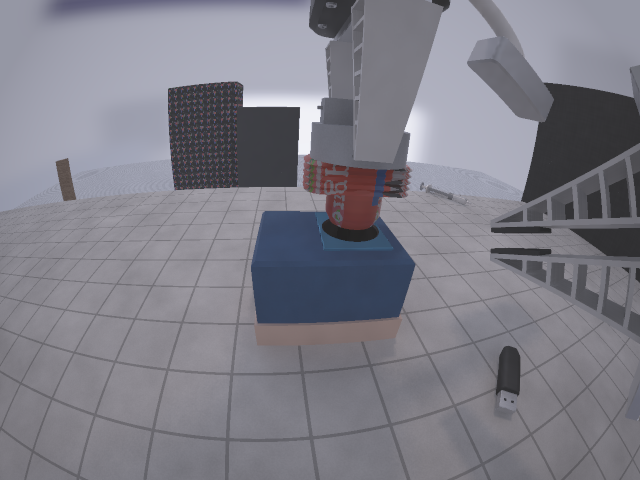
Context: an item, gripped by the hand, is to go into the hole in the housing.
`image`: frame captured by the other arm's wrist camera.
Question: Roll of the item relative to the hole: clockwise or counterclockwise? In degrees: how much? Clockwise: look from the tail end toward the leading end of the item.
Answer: 0°

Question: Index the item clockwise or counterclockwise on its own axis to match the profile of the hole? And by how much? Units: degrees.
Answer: 0°
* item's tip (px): (351, 220)
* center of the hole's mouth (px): (350, 227)
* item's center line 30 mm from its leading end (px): (357, 170)
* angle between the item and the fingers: 0°
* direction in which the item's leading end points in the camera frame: [-0.06, 0.88, 0.47]
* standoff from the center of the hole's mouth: 0.51 cm
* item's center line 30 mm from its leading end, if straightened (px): (357, 170)
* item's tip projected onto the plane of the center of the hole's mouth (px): (350, 227)
